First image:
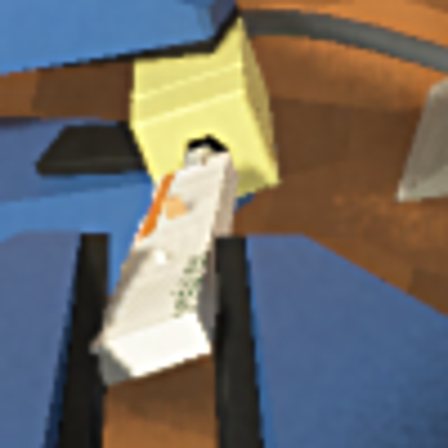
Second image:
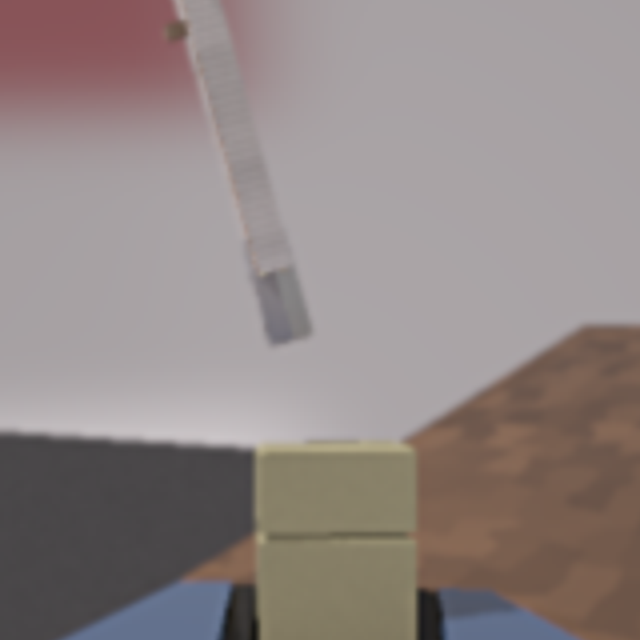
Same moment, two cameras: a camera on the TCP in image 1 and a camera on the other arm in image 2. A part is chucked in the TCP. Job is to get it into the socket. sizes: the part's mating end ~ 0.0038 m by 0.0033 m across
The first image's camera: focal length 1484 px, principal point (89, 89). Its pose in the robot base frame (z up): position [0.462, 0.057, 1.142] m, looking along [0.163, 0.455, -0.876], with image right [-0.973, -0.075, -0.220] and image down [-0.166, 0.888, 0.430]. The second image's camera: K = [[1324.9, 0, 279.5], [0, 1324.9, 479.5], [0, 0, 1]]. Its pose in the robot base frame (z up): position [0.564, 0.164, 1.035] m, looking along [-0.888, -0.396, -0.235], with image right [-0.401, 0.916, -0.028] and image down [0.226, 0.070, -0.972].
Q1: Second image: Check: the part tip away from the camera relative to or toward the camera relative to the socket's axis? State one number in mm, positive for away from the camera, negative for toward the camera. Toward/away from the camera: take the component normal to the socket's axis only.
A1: 0.4

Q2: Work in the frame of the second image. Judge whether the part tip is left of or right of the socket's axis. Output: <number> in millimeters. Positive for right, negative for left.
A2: -2.9

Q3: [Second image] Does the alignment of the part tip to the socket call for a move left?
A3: No

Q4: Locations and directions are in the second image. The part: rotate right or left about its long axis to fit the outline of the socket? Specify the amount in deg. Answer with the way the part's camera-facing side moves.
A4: Left, 3°

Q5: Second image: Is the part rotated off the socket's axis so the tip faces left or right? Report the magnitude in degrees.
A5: Right, 15°

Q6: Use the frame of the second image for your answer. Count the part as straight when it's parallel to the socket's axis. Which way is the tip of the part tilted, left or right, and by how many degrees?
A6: Right, 15 degrees
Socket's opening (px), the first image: (206, 156)
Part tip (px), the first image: (203, 164)
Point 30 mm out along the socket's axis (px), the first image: (212, 322)
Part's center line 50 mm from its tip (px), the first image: (152, 340)
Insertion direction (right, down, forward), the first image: [0.05, -0.41, 0.91]
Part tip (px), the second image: (291, 341)
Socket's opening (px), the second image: (331, 443)
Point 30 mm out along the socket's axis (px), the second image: (328, 33)
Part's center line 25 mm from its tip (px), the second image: (200, 11)
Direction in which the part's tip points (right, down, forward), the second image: [0.27, 0.96, 0.06]
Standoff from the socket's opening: 7.6 mm
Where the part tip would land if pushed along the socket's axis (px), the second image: (292, 443)
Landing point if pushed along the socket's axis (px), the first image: (201, 129)

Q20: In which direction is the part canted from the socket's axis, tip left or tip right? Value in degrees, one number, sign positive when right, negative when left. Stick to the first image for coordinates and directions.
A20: 4

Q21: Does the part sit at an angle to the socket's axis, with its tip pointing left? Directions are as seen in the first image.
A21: No
